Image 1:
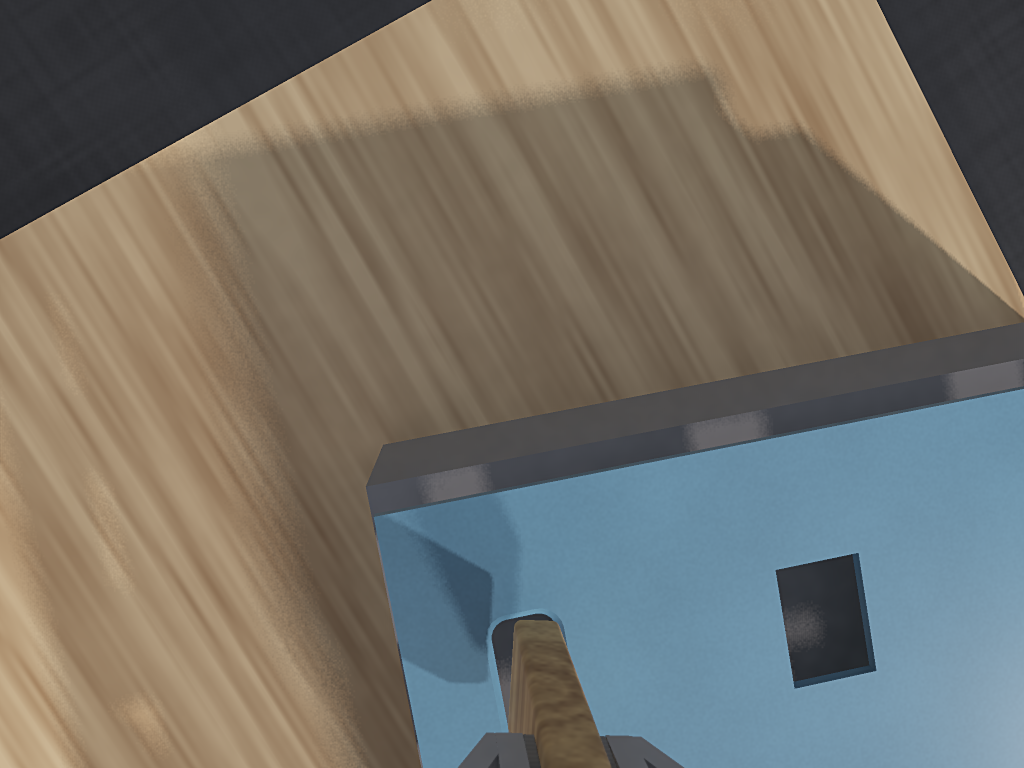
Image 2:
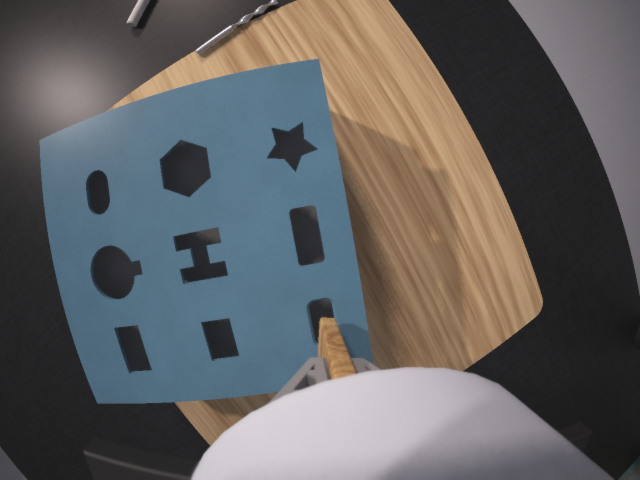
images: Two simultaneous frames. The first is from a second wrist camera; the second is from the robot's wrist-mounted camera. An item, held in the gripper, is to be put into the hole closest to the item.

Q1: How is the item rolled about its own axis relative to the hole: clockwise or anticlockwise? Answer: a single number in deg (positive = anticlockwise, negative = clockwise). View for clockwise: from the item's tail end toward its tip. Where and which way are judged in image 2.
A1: -14
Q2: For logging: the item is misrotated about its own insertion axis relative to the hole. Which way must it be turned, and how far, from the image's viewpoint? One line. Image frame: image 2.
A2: counterclockwise 14 degrees
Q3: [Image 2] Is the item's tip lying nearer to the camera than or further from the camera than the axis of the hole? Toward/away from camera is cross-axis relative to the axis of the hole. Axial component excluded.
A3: Further
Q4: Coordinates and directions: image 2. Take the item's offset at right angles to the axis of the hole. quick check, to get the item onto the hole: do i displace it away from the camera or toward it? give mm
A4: toward the camera, 4.1 mm
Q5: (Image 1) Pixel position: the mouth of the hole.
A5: (533, 683)
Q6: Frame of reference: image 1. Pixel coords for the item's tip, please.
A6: (533, 676)
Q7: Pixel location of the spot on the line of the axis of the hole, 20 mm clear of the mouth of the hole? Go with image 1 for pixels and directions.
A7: (548, 736)
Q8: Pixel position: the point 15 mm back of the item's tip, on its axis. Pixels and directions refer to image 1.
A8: (543, 716)
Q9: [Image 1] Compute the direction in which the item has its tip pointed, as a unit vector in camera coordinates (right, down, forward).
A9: [-0.07, -0.07, 0.99]
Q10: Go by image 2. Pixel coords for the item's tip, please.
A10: (326, 336)
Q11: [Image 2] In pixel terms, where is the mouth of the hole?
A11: (323, 323)
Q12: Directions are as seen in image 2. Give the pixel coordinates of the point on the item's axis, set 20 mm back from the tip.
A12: (331, 354)
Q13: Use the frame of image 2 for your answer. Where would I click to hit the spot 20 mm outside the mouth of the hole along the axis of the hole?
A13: (327, 338)
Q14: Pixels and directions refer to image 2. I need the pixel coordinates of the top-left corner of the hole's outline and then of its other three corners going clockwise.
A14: (307, 303), (331, 298), (338, 342), (316, 346)
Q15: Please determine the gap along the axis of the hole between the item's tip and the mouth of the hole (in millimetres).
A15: 7.2
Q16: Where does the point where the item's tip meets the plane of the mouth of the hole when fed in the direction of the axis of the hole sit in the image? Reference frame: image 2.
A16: (325, 331)
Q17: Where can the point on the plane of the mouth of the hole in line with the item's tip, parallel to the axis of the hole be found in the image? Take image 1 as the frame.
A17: (528, 660)
